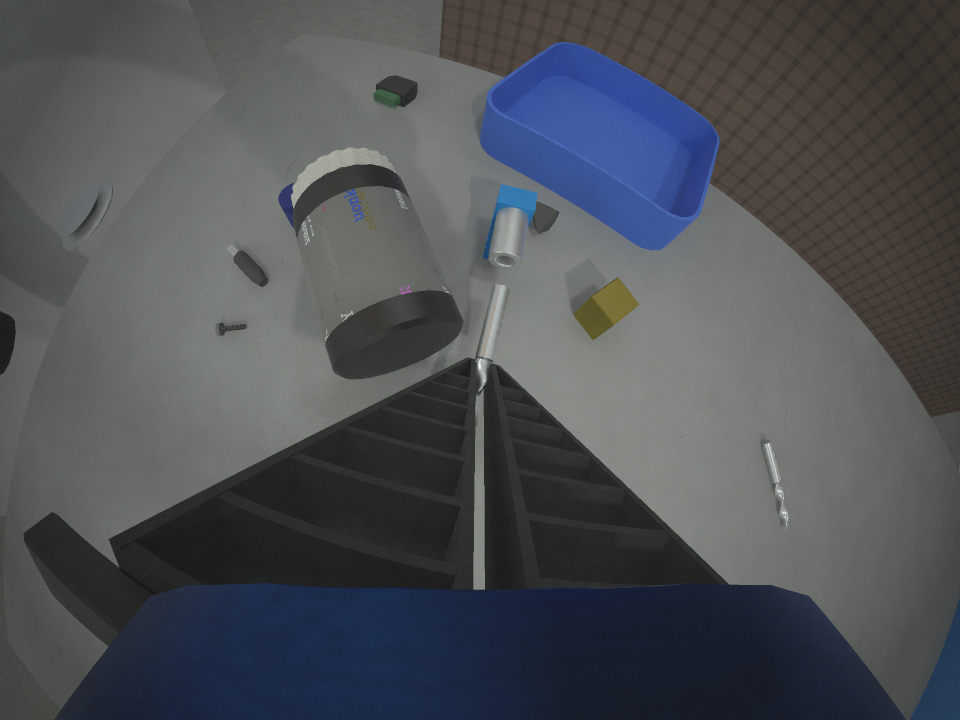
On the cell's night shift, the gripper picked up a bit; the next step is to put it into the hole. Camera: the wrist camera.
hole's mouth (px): (505, 261)
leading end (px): (501, 287)
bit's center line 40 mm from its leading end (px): (477, 386)
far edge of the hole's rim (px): (504, 265)
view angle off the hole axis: 60°
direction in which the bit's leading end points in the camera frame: [0.23, -0.95, 0.23]
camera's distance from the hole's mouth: 15.7 cm
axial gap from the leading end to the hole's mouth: 14.4 mm
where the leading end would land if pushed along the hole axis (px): (507, 256)
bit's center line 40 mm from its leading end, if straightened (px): (484, 387)
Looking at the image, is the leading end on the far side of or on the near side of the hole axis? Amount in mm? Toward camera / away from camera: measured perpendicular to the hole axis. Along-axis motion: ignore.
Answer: near side, 4.5 mm
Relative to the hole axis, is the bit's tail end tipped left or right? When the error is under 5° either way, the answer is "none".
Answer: none
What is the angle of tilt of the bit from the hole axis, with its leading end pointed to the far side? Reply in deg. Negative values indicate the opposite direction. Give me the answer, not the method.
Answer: -2
